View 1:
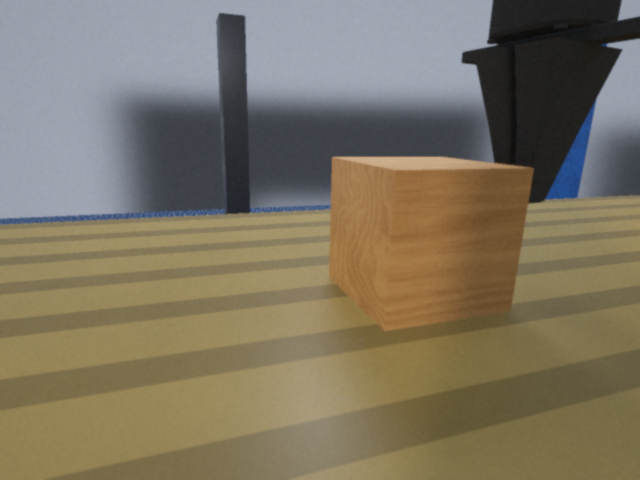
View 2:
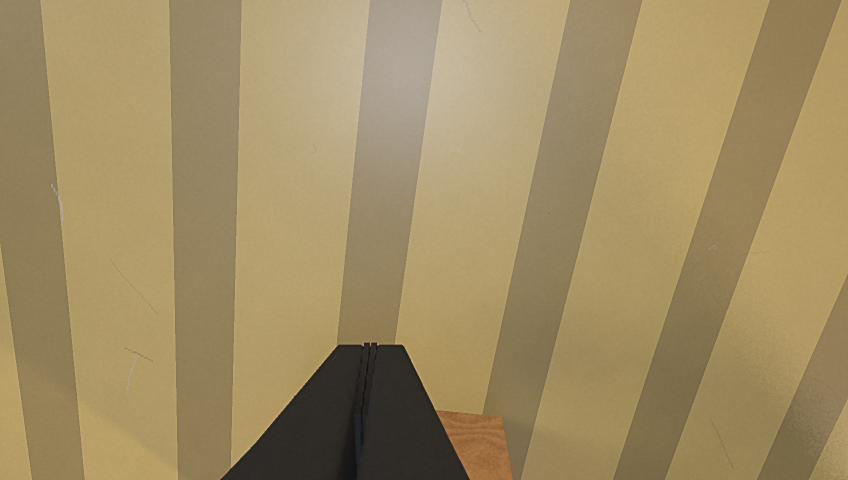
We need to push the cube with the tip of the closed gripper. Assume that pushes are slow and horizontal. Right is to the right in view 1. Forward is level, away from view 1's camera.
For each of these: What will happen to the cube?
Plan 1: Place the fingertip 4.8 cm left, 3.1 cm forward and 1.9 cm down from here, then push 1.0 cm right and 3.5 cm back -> It slides, and turns clockwise by about 25° (seen from above).
